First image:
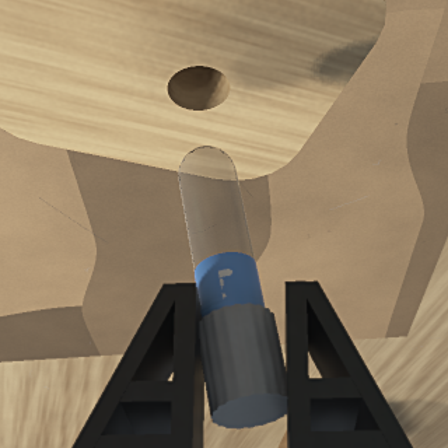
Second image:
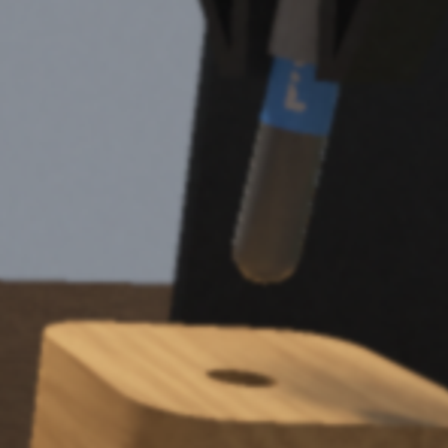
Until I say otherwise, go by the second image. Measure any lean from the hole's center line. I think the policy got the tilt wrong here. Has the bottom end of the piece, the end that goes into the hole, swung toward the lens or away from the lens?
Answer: away

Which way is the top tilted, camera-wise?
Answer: Toward the camera.

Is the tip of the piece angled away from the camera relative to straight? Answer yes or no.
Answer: yes

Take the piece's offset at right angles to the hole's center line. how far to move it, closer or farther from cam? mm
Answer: closer, 1 mm

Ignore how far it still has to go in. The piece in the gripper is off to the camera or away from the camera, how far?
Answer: Away from the camera, 1 mm.

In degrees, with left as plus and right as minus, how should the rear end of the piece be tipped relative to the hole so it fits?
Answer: +5°

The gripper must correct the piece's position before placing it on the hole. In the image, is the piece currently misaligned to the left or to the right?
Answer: To the right

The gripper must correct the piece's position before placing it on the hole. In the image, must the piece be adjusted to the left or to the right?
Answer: To the left

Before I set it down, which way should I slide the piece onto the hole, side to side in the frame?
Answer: Left
